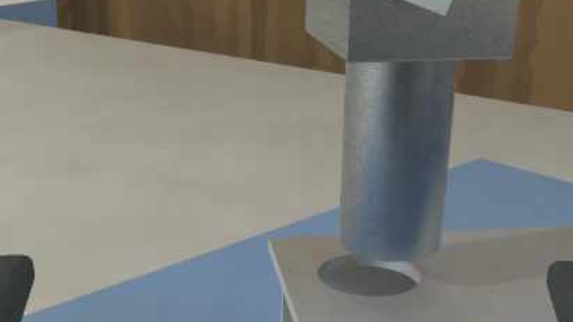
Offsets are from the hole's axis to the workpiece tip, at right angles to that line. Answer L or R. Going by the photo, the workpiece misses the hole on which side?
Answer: R
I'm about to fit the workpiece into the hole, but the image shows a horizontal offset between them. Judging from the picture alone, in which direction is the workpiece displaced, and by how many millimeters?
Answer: Right, 5 mm.
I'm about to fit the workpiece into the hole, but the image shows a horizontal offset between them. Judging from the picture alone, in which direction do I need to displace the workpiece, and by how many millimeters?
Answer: Left, 5 mm.
